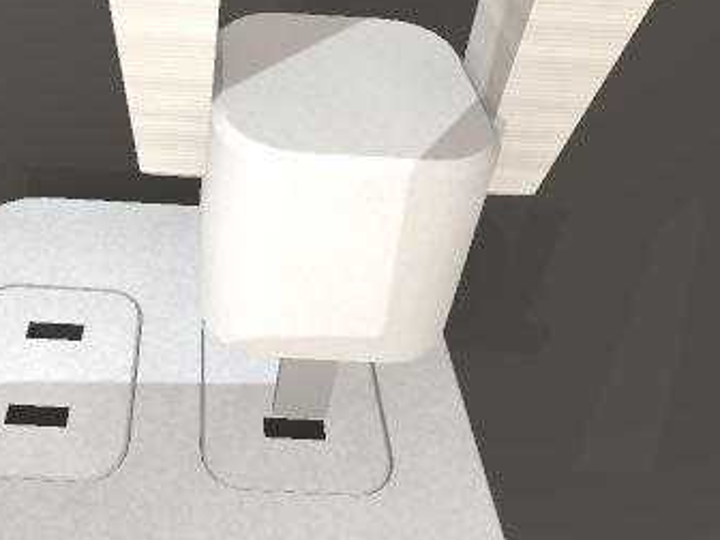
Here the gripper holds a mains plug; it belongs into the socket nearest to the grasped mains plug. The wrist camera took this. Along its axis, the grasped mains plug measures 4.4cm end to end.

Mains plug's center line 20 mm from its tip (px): (315, 252)
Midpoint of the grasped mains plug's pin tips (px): (294, 368)
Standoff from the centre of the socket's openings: 3.8 mm
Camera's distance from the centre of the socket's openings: 11.2 cm
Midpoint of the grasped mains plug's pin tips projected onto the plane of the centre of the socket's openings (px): (290, 387)
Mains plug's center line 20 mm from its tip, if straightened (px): (315, 252)
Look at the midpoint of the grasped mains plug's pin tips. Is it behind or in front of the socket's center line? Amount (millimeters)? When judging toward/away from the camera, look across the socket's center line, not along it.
0.5 mm in front
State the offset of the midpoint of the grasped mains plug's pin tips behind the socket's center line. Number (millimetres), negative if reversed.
-0.5
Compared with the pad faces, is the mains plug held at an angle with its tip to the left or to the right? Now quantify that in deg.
0°
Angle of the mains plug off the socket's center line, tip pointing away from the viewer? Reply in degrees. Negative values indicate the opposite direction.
0
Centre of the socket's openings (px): (290, 383)
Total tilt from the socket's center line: 0°
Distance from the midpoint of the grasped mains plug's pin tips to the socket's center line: 0.5 mm
